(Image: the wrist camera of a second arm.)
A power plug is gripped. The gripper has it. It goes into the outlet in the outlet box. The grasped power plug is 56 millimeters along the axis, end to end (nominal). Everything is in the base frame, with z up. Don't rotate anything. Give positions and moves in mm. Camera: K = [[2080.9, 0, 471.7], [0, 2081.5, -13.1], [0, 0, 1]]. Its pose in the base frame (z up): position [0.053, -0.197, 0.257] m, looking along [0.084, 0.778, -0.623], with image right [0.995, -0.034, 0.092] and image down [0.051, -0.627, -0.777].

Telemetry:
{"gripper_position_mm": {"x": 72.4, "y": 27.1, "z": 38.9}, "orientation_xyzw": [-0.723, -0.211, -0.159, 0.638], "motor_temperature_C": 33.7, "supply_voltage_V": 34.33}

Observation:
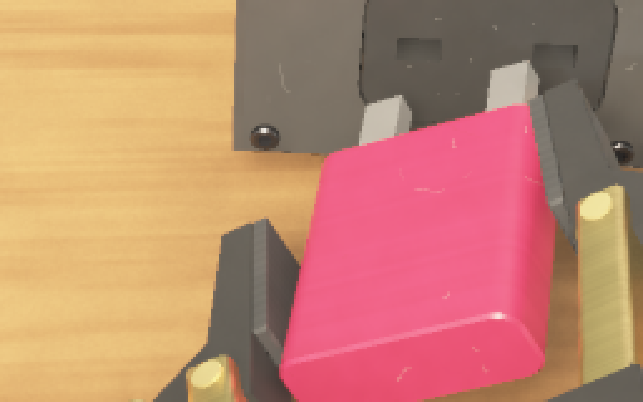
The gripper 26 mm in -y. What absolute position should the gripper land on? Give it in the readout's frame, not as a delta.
{"x": 72.4, "y": 1.1, "z": 38.9}
